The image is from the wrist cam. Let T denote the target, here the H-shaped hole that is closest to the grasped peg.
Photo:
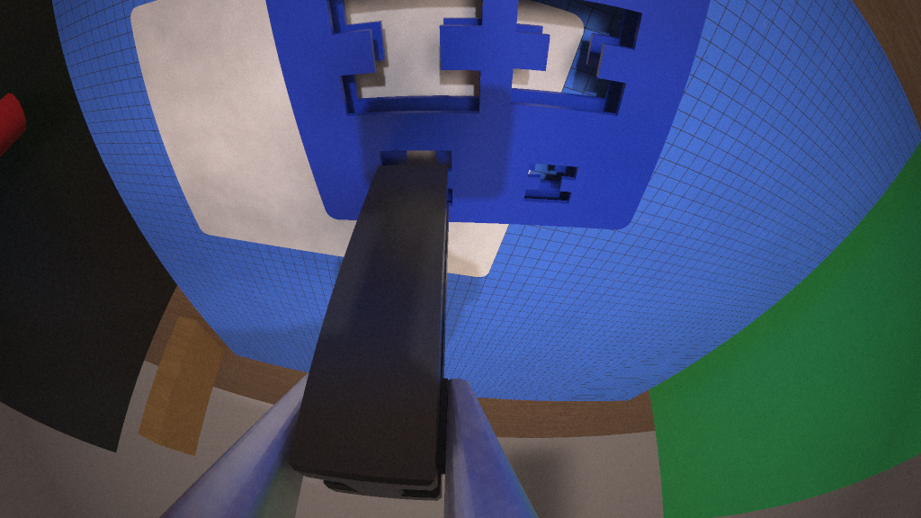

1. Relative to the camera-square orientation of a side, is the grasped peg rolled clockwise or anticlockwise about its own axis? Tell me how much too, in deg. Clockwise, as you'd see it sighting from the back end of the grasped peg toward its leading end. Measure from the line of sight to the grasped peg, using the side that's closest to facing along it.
anticlockwise, 13°
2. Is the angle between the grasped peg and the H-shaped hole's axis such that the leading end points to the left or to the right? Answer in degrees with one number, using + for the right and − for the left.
-1
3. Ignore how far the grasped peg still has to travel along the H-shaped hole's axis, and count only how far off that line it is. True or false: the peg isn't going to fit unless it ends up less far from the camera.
True
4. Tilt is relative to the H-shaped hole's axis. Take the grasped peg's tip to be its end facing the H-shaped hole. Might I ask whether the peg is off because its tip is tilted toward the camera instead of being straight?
No
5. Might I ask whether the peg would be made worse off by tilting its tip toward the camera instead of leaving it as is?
No
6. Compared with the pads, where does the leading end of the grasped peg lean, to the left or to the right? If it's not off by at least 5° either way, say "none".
none
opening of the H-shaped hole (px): (417, 179)
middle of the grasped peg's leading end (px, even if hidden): (415, 192)
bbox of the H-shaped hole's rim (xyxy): [380, 150, 452, 205]
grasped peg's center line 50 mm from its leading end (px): (402, 266)
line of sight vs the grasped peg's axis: 33°
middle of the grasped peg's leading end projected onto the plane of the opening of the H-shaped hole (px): (417, 182)
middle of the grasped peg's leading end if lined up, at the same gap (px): (415, 189)
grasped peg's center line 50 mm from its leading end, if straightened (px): (398, 277)
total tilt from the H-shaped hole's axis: 8°
